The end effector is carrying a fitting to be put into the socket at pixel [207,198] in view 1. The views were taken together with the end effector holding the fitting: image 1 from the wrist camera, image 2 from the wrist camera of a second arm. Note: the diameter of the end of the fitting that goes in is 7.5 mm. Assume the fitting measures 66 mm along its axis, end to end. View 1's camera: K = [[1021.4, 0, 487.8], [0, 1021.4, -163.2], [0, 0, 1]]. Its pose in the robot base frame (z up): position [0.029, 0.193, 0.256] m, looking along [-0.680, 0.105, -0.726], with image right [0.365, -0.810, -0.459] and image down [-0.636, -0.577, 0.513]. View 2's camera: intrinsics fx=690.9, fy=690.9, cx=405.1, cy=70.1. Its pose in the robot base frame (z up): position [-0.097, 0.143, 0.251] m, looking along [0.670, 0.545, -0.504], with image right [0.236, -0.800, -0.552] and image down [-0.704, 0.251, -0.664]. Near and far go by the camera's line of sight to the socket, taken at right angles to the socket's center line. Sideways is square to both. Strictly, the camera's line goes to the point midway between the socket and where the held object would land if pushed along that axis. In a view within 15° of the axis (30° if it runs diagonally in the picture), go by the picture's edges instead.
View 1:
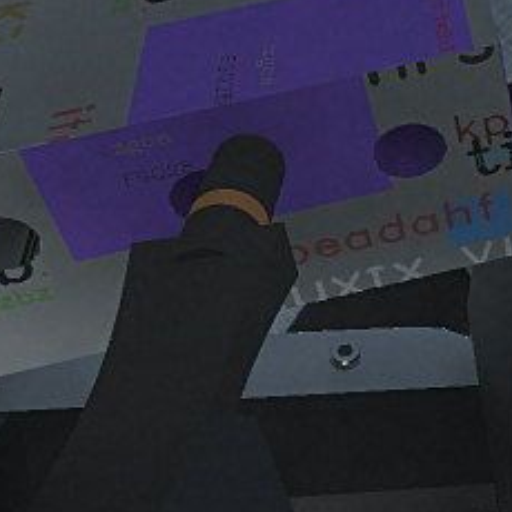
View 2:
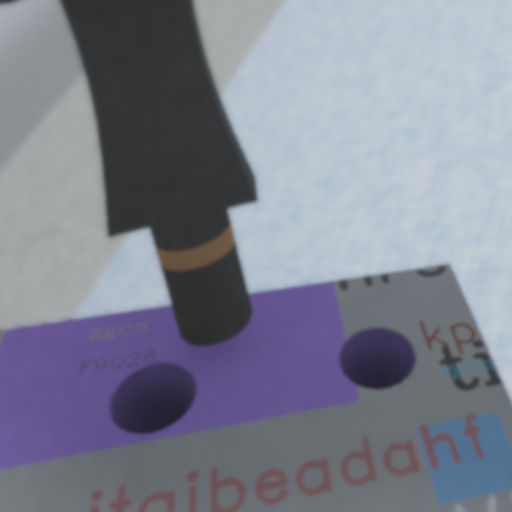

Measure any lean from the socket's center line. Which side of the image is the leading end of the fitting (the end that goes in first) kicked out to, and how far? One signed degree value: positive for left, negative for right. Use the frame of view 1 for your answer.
-11°
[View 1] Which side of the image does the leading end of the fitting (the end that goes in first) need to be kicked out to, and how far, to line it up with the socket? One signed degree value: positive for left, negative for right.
11°
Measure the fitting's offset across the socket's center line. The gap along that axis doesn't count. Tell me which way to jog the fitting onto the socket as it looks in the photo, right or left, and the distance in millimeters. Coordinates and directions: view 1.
Left, 4.0 millimeters
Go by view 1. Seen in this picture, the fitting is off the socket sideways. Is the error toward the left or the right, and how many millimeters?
Toward the right, 4.0 mm
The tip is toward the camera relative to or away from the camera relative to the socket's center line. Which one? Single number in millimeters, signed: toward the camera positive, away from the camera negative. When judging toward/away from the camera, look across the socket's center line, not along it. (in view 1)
7.4
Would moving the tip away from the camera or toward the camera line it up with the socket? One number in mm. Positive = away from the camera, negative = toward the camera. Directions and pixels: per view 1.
7.4
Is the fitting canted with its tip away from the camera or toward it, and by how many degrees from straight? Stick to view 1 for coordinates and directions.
Tip away from the camera, 7°
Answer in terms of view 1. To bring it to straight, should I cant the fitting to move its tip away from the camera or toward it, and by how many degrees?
Tip toward the camera, 7°
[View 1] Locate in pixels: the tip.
(249,163)
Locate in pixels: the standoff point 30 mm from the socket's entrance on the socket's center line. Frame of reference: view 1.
(177,484)
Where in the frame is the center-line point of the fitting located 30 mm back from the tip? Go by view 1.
(158,416)
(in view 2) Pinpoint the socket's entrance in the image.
(153,396)
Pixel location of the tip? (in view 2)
(217,322)
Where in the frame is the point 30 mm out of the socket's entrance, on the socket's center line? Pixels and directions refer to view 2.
(105,123)
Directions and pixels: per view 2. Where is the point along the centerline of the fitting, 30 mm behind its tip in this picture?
(143,45)
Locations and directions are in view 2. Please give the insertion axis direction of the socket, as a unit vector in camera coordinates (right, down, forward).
[-0.03, 0.90, 0.43]
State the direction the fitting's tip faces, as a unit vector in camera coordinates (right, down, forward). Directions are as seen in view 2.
[0.14, 0.95, 0.29]
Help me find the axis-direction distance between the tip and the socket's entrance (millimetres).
2.4 mm
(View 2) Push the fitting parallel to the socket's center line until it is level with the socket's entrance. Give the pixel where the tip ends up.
(219,339)
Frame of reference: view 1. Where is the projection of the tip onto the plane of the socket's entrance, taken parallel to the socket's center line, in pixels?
(251,146)
